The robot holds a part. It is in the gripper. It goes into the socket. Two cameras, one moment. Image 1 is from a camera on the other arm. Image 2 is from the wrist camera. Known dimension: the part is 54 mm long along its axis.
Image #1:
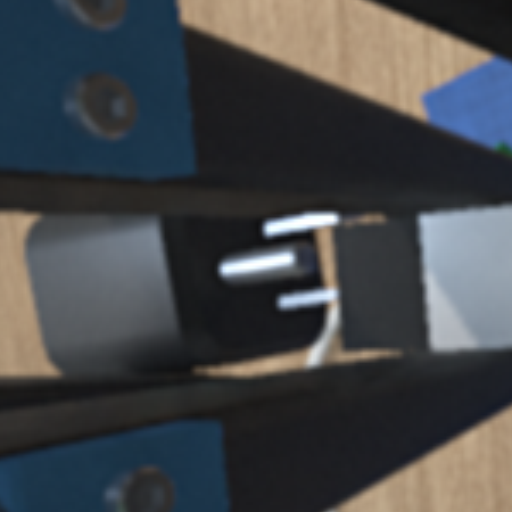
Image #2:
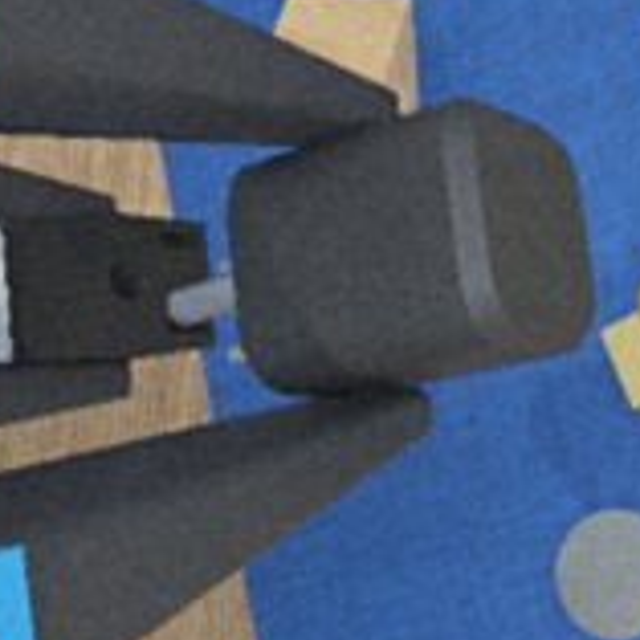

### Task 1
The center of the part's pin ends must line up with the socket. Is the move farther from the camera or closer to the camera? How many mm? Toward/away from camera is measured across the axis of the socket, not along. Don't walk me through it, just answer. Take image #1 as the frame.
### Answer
1 mm farther
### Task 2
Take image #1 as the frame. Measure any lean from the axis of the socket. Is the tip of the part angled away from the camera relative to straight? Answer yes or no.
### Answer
yes
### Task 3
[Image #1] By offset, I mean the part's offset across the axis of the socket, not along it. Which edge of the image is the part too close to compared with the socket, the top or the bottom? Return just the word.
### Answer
top
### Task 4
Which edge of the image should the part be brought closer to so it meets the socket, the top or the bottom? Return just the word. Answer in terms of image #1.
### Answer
bottom
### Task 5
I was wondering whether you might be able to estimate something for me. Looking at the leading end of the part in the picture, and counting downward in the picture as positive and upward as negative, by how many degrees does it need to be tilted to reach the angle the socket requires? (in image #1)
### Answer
+4°
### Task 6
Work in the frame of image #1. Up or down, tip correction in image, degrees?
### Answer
Down 4°
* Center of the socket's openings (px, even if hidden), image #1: (390, 285)
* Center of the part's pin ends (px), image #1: (335, 254)
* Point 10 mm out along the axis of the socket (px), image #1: (343, 288)
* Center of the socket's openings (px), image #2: (157, 281)
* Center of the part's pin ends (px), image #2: (211, 310)
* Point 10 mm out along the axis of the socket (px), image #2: (211, 271)
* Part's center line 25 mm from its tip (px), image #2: (353, 273)
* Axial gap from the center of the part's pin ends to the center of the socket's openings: 10 mm
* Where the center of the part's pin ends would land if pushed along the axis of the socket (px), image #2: (155, 320)
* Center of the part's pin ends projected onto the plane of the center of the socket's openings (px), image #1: (382, 250)
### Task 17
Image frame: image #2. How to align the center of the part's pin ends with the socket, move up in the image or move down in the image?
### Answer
Up
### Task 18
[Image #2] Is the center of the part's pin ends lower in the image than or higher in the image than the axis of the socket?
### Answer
Lower
